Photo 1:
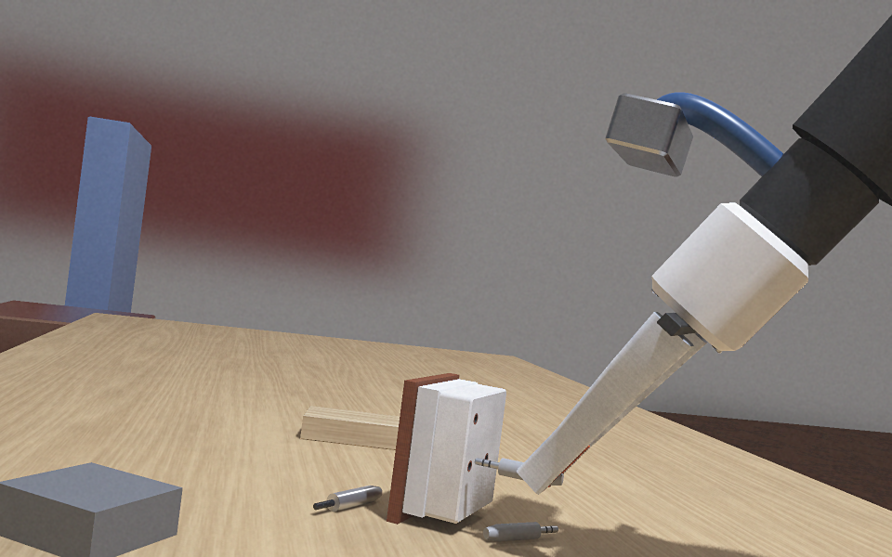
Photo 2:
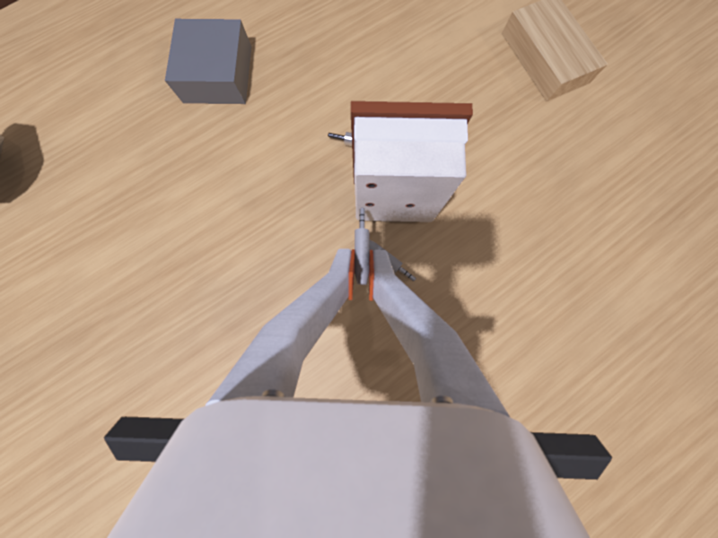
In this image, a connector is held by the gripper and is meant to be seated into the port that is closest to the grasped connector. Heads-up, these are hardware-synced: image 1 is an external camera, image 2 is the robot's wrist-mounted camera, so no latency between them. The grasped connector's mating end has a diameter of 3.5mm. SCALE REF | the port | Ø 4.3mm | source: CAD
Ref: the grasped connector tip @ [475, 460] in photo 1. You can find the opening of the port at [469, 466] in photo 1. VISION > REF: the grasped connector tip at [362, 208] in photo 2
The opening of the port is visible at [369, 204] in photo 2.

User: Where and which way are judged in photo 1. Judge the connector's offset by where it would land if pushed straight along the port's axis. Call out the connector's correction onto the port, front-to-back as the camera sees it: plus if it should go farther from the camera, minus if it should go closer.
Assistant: +6 mm
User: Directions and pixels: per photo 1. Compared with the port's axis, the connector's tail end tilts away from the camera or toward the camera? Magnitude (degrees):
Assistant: Away, 1.1 deg
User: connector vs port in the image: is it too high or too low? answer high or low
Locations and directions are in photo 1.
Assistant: high
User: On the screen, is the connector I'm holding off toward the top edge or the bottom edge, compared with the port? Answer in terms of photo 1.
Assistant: top
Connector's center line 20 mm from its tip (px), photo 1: [512, 468]
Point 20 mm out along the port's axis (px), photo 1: [505, 474]
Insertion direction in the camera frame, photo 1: [-0.91, -0.12, 0.40]
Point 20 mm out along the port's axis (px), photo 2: [369, 235]
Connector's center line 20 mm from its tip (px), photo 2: [361, 240]
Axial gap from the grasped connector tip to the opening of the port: 4 mm
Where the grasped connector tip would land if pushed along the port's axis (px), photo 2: [362, 201]
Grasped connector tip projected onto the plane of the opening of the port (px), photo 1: [467, 459]
